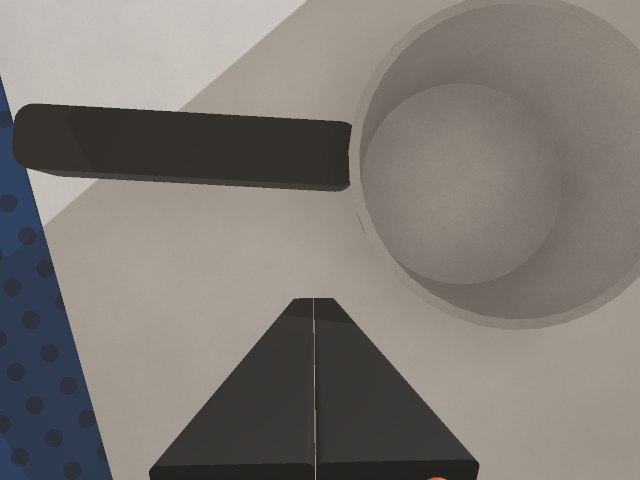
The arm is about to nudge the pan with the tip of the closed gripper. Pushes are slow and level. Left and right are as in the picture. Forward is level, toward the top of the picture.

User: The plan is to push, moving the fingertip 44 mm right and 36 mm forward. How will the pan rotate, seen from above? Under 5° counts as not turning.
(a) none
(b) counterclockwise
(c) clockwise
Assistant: a
